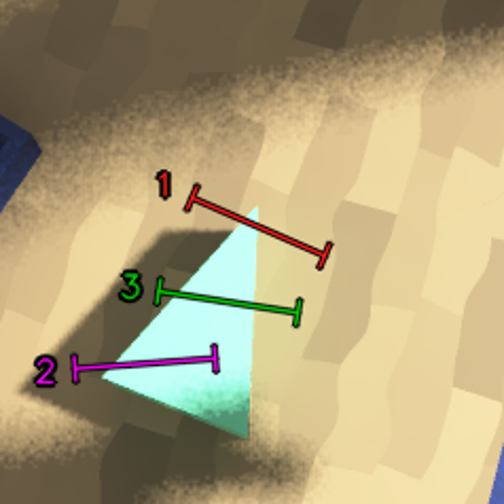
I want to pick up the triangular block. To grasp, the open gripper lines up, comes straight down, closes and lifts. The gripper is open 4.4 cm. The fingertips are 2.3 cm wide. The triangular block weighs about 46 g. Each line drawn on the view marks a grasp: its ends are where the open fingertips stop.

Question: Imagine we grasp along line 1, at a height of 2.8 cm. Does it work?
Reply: Yes.
